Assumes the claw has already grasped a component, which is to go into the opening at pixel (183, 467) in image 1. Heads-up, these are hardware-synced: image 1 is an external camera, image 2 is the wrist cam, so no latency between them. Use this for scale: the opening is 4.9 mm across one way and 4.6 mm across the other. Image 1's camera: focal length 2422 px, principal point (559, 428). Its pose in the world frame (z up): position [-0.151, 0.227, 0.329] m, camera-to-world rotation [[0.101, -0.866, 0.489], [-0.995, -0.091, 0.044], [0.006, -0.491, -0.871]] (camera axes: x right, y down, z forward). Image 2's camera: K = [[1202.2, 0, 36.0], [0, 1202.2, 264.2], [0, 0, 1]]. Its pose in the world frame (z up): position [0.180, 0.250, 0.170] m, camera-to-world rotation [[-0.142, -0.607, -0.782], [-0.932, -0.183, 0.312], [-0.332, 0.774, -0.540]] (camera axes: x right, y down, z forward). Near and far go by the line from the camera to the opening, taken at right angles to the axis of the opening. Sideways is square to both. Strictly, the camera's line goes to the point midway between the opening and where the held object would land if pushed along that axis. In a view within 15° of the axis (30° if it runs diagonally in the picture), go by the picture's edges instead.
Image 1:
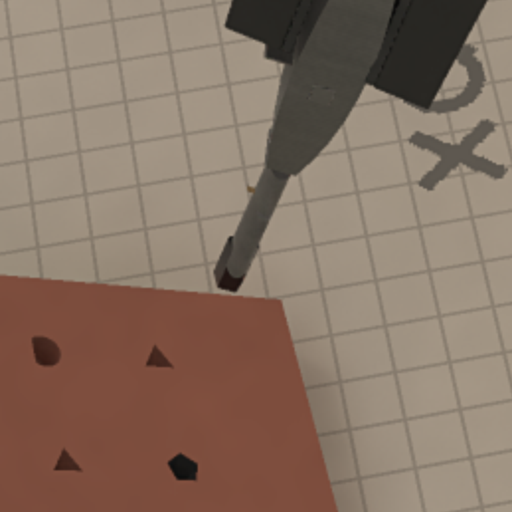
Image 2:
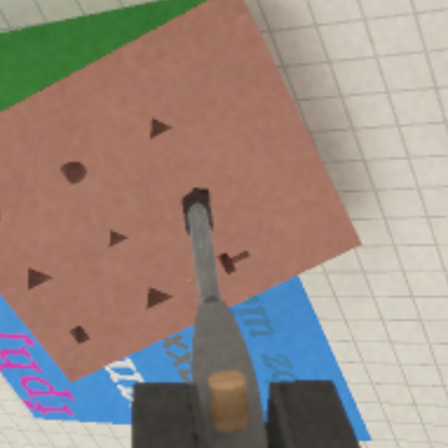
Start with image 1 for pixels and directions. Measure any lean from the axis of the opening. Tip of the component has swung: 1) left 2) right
2
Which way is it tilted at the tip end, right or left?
right
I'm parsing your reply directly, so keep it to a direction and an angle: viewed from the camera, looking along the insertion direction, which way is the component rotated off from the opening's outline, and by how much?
clockwise 19°
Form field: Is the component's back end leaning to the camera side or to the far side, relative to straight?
The back end leans 4° to the camera side.
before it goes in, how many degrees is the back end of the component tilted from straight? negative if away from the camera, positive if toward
+4°
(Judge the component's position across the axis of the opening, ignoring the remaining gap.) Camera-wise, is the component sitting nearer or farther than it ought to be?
farther
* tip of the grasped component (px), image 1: (227, 280)
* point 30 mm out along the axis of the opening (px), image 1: (271, 347)
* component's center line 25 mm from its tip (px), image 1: (279, 166)
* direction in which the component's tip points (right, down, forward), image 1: [-0.37, 0.55, 0.74]
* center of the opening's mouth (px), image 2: (198, 197)
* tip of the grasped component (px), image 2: (195, 199)
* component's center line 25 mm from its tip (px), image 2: (211, 306)
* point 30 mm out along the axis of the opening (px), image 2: (239, 302)
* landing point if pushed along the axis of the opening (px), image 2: (168, 128)
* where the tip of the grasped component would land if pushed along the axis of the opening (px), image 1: (169, 366)
